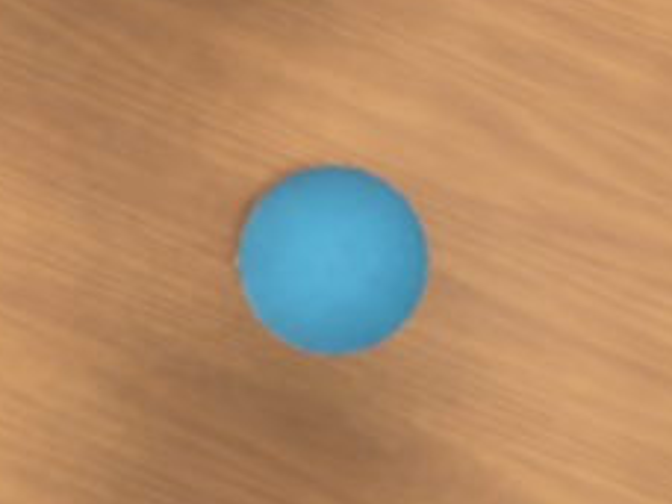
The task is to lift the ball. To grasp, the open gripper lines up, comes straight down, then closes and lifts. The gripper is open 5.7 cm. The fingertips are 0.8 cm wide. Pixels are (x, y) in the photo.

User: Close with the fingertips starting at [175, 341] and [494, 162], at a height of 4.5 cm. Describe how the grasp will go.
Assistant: The fingers miss it, and close on air.
